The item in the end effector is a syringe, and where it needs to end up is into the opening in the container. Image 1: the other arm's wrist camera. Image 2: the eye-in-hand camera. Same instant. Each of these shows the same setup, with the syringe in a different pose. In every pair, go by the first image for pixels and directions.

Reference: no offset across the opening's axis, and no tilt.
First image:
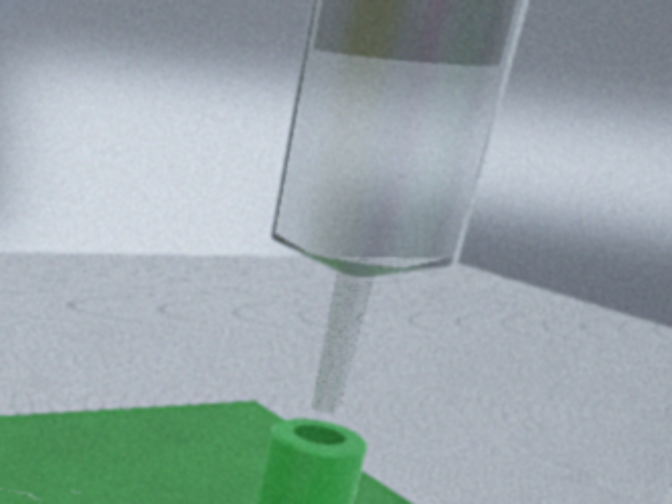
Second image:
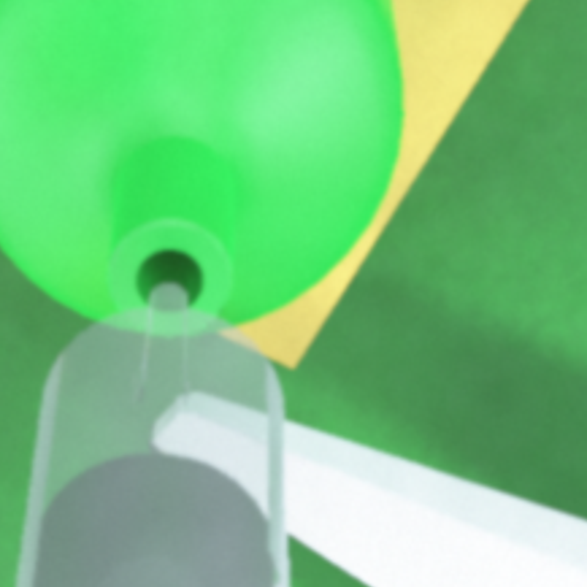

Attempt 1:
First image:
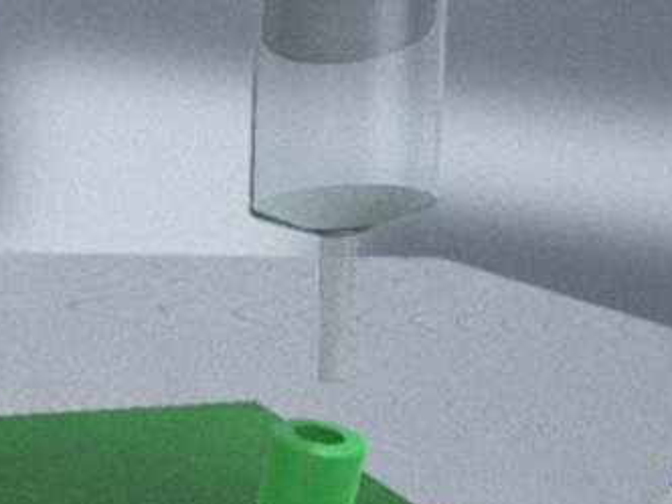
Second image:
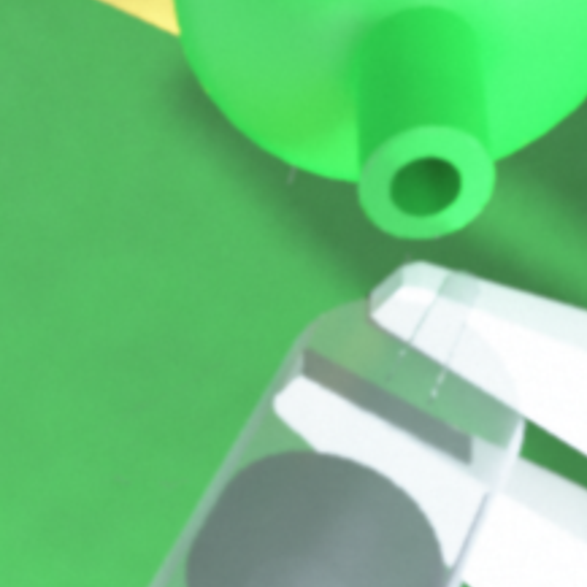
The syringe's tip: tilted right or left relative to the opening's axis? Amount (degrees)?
10° right
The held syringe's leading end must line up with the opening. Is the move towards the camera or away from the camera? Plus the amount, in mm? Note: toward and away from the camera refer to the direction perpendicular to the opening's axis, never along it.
5.2 mm away
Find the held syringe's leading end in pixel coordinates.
(334, 380)

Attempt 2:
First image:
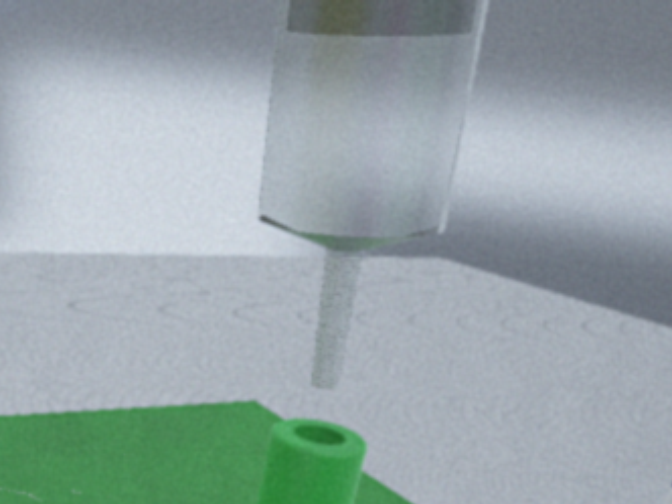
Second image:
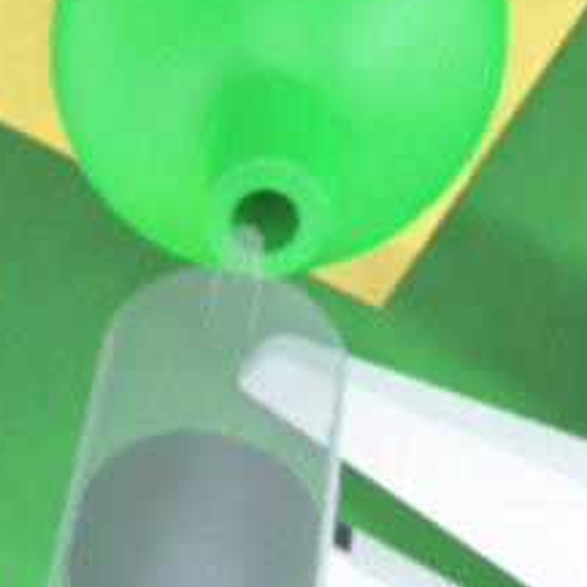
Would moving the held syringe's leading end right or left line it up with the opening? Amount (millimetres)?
0.7 mm right
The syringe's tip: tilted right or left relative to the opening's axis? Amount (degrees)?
4° right
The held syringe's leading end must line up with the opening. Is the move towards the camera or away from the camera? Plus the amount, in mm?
2.0 mm towards
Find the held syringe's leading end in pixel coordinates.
(324, 385)
